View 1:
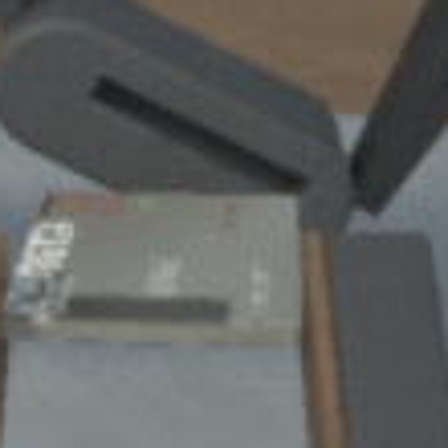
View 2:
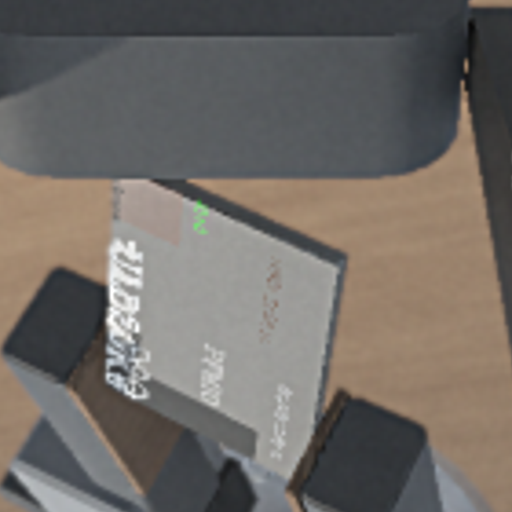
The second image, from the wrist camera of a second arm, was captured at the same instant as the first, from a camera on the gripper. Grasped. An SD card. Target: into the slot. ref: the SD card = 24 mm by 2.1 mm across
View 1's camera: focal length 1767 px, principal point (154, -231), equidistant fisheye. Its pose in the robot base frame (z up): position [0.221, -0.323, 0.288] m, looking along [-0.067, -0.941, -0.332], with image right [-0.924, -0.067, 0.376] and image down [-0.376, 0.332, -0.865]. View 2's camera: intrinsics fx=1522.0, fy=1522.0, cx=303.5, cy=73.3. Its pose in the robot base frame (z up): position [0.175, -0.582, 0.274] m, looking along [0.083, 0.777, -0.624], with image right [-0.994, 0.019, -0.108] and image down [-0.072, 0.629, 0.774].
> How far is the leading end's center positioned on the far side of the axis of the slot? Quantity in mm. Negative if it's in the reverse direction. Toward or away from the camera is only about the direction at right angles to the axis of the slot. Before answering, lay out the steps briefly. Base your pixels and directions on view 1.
View 1: leading end at (171, 203), slot at (202, 143)
View 2: leading end at (228, 206), slot at (246, 139)
Let g be the gap along the axis, d the offset away from view 1's camera, and s the offset to the right in view 1
s ≈ -3.3 mm
In view 1 it looks 5.7 mm out along the axis: 0.38 g + 0.93 d + 0.02 s = 5.7
In view 2 it looks 6.0 mm out along the axis: 0.73 g - 0.57 d + 0.39 s = 6.0
Solving: g = 11.2 mm, d = 1.6 mm
Final answer: 1.6
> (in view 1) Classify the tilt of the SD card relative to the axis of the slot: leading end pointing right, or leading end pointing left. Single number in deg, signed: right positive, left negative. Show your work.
Leading end at (171, 203)
30 mm back along its center line: (151, 323)
If it were straight, that would be at (175, 353)
The difference has a component of 21.8 px left
At about 12.44 px/mm, that's 21.8 / 12.44 = 1.8 mm
Its tail end leans asin(1.8 / 30) = 3° that way, so its leading end points right
Final answer: 3
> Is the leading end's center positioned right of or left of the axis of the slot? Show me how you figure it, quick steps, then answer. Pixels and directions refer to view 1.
Leading end at (171, 203), slot at (202, 143)
Gap along the axis ≈ 11.3 mm
Pushed straight in, it lands at (170, 158)
Its miss has a component of 32.1 px left
Scale that way ≈ 9.78 px/mm
Offset = 32.1 / 9.78 = 3.3 mm
Final answer: left
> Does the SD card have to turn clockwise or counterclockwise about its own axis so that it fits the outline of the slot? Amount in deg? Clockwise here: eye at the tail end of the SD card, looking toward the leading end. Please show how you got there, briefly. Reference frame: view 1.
Across its leading end, its midline runs from (48, 200) to (296, 205)
Matched to the slot, that would run from (62, 144) to (279, 260)
So it's rolled about 29° counterclockwise
Final answer: clockwise, 29°
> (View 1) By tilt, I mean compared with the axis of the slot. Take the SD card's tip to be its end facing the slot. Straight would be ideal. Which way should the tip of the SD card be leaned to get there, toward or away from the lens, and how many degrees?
Toward the lens, 5°
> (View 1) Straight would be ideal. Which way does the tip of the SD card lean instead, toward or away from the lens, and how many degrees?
Away from the lens, 5°
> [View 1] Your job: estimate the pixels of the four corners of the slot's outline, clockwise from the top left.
(102, 78), (312, 184), (299, 205), (89, 100)
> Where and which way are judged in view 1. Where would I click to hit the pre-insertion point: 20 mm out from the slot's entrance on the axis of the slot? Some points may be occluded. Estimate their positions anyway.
(207, 224)
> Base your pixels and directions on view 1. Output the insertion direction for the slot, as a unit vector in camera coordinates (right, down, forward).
[0.00, -0.17, 0.98]
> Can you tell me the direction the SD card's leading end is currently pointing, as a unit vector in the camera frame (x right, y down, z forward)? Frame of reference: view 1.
[0.06, -0.09, 0.99]
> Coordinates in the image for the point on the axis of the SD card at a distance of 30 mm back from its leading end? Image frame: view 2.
(208, 417)
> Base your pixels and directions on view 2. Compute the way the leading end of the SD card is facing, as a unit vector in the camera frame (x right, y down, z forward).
[0.10, -0.78, -0.61]
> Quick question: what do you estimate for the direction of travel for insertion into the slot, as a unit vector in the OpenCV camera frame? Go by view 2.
[0.00, -0.76, -0.66]
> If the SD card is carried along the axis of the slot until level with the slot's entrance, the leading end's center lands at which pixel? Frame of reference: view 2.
(224, 115)
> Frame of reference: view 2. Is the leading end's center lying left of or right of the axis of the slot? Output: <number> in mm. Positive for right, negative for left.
-1.8
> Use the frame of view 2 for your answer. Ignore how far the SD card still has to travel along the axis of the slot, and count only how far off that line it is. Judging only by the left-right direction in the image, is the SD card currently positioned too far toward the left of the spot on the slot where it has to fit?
Yes
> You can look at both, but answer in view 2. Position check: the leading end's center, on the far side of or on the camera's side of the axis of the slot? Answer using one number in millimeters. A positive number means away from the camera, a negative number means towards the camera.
3.2
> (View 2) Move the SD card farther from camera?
No
